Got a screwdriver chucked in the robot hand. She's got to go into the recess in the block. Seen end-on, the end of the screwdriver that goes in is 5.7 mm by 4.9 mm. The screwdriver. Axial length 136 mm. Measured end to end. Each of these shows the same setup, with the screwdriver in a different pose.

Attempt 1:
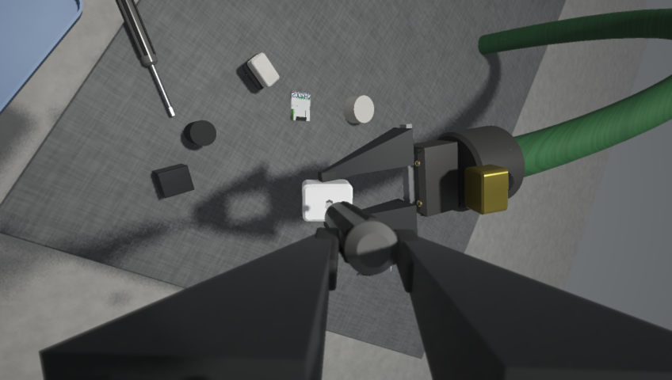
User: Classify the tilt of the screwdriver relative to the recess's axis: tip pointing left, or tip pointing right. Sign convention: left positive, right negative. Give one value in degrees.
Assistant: 0

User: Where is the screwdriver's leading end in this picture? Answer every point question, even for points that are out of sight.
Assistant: [328, 206]

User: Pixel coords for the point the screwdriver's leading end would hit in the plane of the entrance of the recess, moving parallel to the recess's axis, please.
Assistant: [326, 199]

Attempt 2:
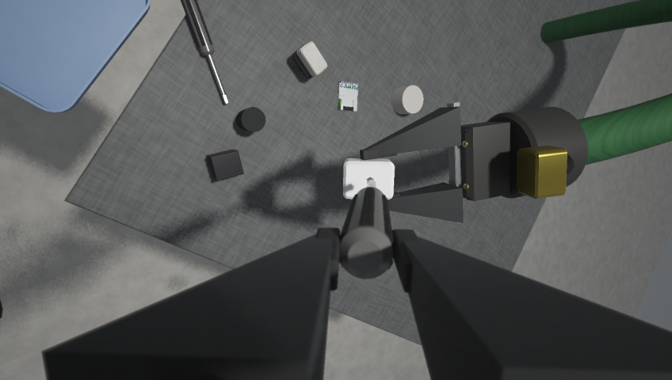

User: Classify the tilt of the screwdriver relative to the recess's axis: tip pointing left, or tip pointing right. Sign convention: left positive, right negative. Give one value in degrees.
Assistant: -5

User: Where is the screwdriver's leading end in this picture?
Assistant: [371, 183]

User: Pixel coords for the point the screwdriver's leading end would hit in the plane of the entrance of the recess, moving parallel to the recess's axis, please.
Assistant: [369, 178]

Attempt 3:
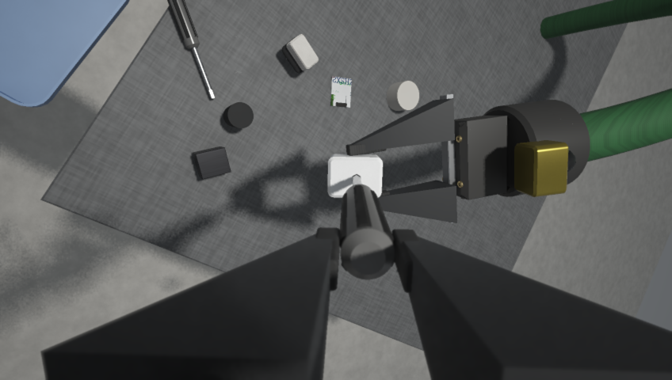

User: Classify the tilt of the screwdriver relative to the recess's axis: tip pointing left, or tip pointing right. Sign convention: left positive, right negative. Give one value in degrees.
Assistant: 0

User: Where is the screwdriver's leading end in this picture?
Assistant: [356, 179]

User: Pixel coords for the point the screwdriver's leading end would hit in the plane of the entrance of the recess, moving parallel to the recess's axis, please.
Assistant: [356, 178]

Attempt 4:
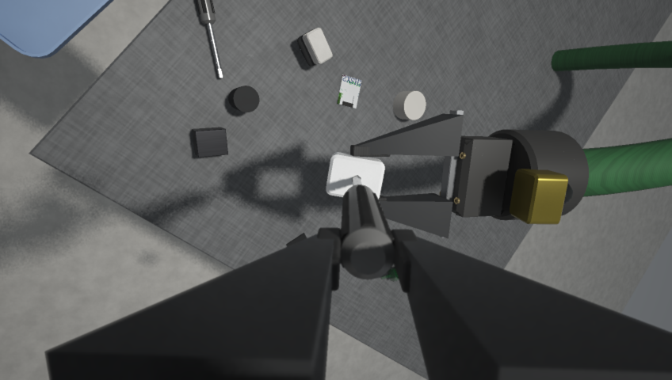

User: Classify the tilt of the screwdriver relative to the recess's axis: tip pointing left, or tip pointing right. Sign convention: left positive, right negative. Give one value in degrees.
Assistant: 0

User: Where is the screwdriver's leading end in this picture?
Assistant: [356, 179]

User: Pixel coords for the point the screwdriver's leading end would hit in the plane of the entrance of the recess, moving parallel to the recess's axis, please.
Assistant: [356, 179]

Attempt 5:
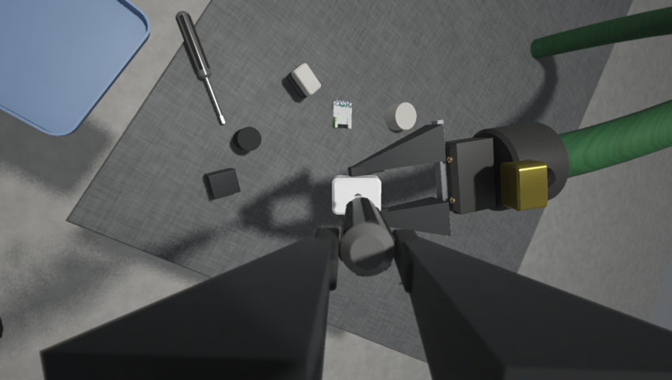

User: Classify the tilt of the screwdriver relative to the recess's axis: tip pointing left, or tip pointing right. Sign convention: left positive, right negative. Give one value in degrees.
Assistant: 0

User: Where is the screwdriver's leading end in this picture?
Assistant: [358, 199]

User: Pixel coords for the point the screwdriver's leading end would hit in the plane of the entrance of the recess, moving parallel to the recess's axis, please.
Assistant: [357, 192]
